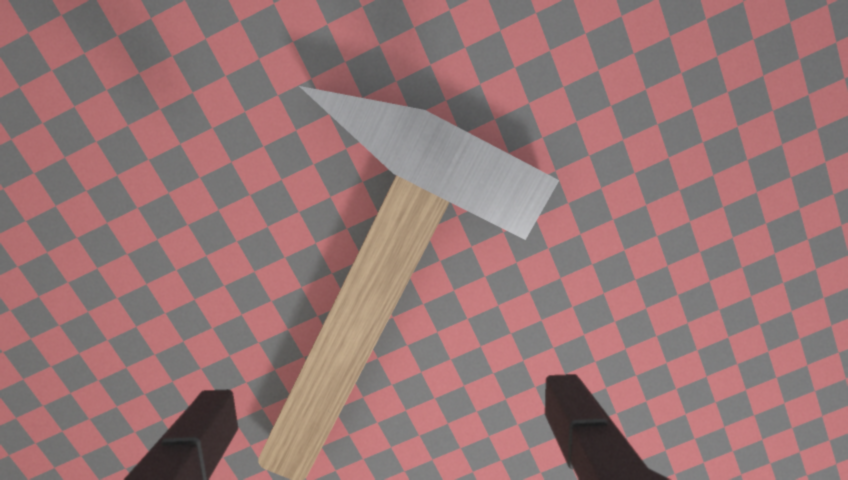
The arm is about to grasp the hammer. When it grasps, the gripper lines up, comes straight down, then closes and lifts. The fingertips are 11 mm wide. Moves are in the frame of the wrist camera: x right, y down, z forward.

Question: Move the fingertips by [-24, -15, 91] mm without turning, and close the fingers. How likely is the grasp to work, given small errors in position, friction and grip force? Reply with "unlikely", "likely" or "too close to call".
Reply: unlikely
